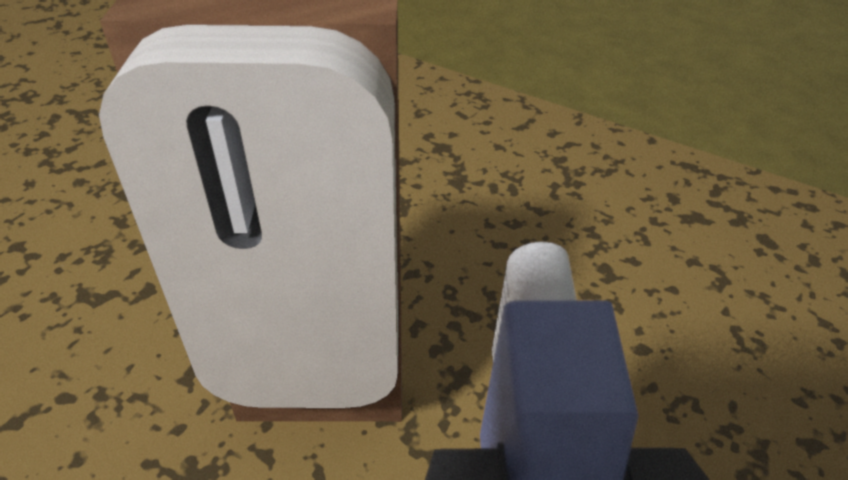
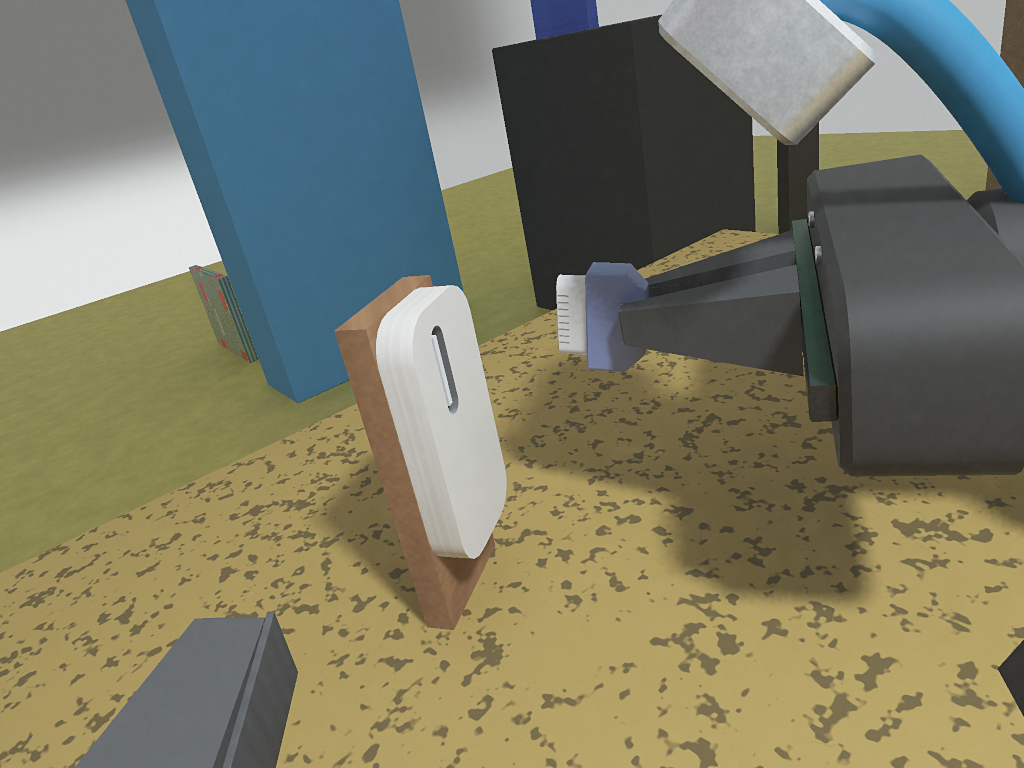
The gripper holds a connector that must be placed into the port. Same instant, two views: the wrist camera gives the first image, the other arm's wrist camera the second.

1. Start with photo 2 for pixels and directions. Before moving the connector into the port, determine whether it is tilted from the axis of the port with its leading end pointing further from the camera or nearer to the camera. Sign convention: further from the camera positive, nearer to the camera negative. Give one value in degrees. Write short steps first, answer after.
Leading end at (559, 314)
10 mm back along its center line: (589, 316)
If it were straight, that would be at (588, 313)
The difference has a component of 0.4 px further from the camera
At about 0.75 px/mm, that's 0.4 / 0.75 = 0.5 mm
Its back end leans asin(0.5 / 10) = 3° that way, so its leading end points nearer to the camera
So: -3
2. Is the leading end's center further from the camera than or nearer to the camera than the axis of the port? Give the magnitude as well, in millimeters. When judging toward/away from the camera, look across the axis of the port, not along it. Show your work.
Photo 2: leading end at (559, 314), port at (445, 370)
Photo 1: leading end at (526, 307), port at (227, 184)
Let g be the gap along the axis, d the offset away from photo 2's camera, and s the offset downward in photo 2
s ≈ -15.8 mm
In photo 2 it looks 38.6 mm out along the axis: 0.9 g + 0.43 d + 0.02 s = 38.6
In photo 1 it looks 40.7 mm across the axis (right is positive): 1.0 d + 0.02 s = 40.7
Solving: g = 23.6 mm, d = 41.0 mm
So: Further, 41.0 mm
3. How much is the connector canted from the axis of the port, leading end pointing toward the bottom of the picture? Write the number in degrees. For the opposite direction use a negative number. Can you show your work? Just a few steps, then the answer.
Leading end at (559, 314)
10 mm back along its center line: (589, 316)
If it were straight, that would be at (588, 313)
The difference has a component of 3.3 px toward the bottom of the picture
At about 3.05 px/mm, that's 3.3 / 3.05 = 1.1 mm
Its back end leans asin(1.1 / 10) = 6° that way, so its leading end points toward the top of the picture
So: -6
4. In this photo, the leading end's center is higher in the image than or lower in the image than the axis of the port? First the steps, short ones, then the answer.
Leading end at (559, 314), port at (445, 370)
Gap along the axis ≈ 23.4 mm
Pushed straight in, it lands at (494, 318)
Its miss has a component of 49.6 px toward the top of the picture
Scale that way ≈ 3.14 px/mm
Offset = 49.6 / 3.14 = 15.8 mm
So: Higher
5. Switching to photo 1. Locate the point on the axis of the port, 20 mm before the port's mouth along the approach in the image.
(194, 277)
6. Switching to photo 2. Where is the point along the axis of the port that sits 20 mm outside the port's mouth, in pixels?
(509, 368)
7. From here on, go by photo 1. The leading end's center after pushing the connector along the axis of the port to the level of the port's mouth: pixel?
(508, 195)
